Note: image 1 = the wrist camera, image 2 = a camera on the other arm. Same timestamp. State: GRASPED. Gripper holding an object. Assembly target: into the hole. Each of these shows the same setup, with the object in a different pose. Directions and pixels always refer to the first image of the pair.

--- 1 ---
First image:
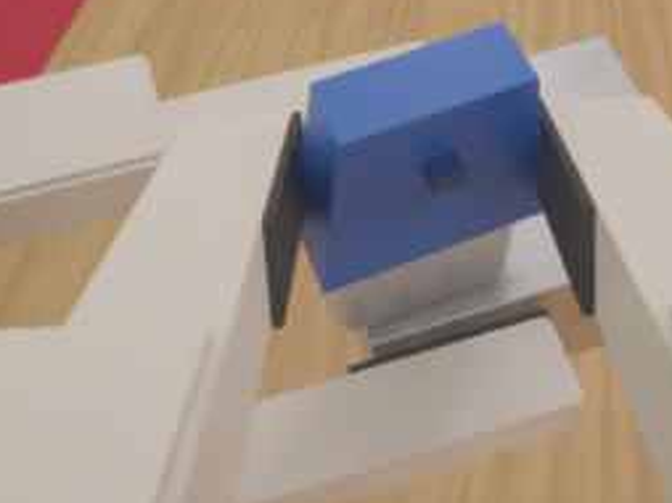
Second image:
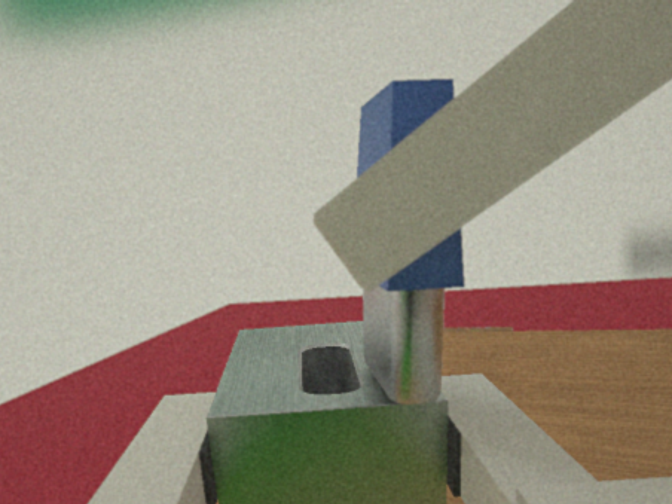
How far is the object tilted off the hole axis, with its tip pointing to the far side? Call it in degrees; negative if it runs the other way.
1

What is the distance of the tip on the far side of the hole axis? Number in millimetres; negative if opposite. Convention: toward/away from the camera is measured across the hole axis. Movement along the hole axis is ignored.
-16.7

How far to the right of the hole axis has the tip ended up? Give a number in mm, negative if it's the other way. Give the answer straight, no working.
-8.3

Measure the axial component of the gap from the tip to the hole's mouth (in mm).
1.4

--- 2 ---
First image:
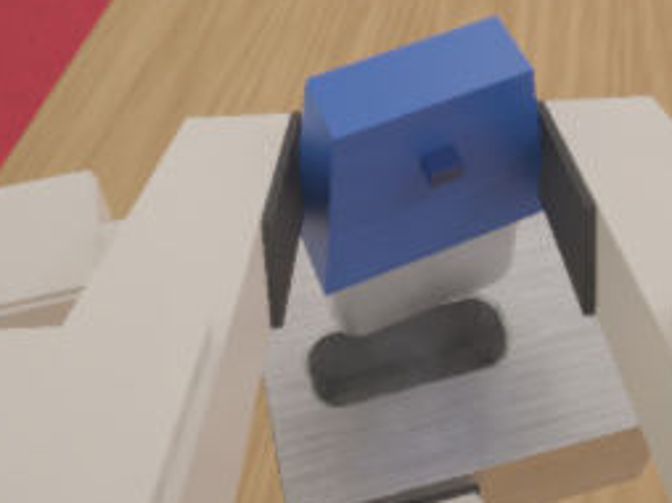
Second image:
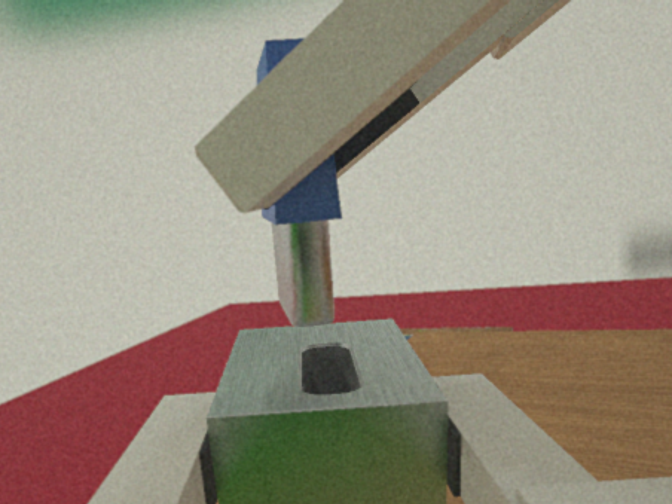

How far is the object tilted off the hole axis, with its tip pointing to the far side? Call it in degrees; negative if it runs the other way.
-1

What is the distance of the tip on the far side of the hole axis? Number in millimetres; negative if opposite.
5.0

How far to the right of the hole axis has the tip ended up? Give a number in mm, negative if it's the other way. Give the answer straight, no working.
2.4

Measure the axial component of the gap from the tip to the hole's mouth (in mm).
11.6

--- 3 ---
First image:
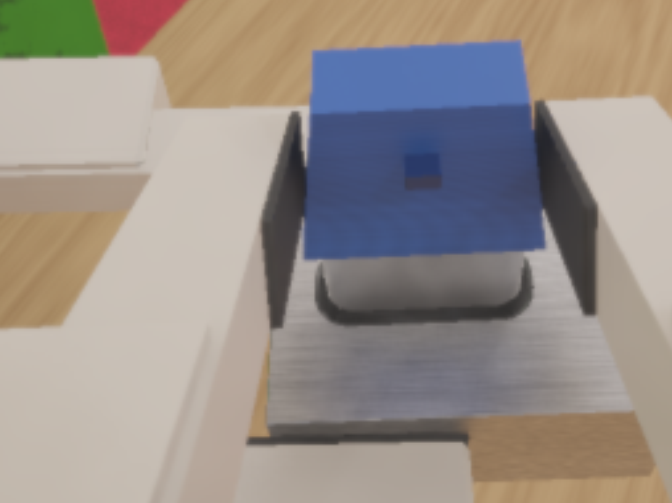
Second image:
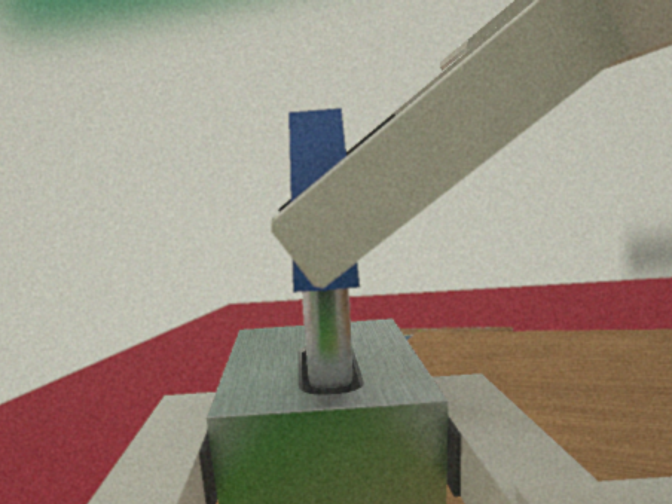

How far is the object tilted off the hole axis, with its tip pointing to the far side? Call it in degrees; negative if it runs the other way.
0

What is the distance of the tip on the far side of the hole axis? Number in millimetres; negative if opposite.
0.0

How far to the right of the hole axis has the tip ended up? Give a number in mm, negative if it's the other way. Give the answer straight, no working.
0.0

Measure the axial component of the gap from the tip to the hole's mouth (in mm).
0.2

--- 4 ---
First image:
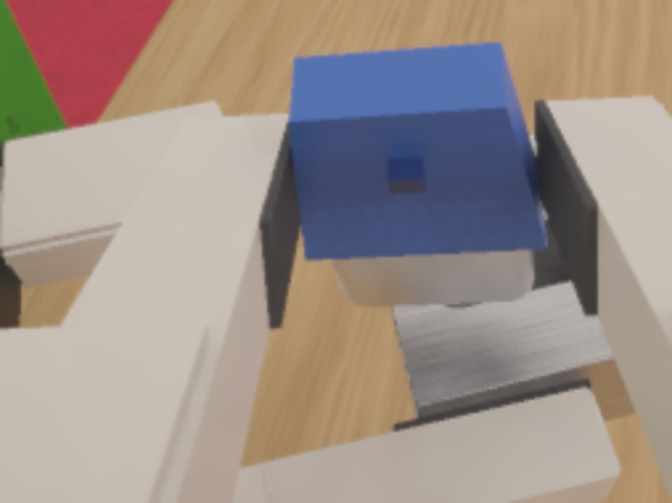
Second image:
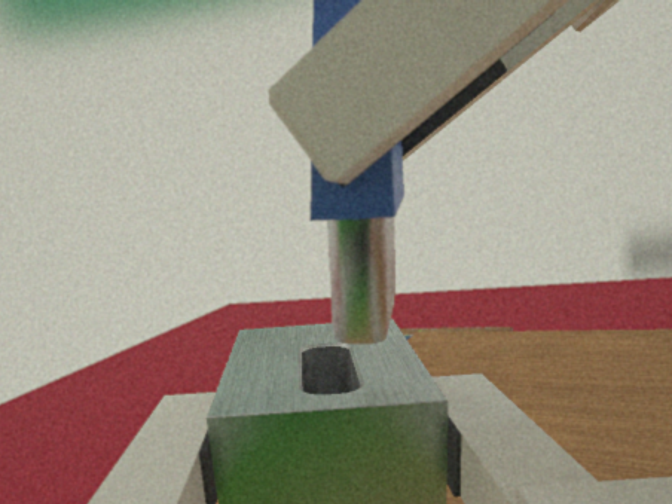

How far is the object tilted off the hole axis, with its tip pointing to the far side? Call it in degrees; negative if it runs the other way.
1

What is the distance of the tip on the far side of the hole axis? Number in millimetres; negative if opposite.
-10.9

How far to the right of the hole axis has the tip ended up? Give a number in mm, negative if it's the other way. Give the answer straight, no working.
-13.0

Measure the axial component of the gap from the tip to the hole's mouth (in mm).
14.1

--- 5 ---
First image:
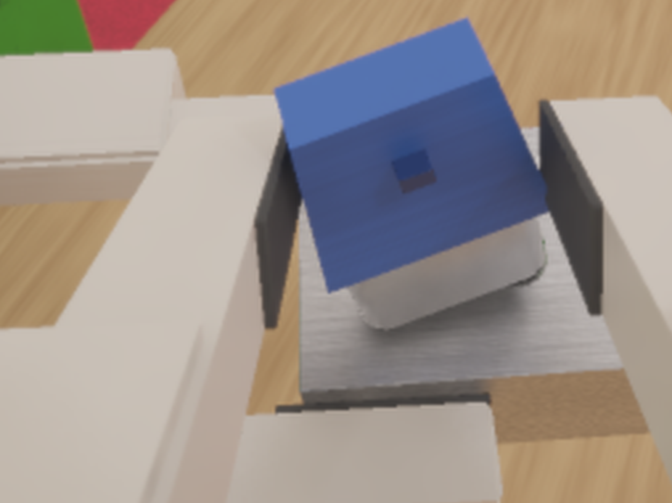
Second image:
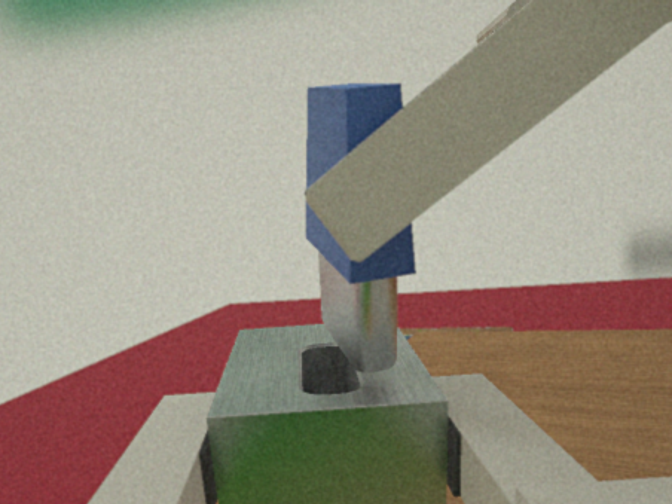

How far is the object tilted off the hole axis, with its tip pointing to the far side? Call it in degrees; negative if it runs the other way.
1

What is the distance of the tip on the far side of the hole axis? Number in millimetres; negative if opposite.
-6.3

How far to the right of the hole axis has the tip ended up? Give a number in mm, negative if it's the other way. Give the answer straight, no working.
1.5

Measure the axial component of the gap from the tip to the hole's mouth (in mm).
4.7
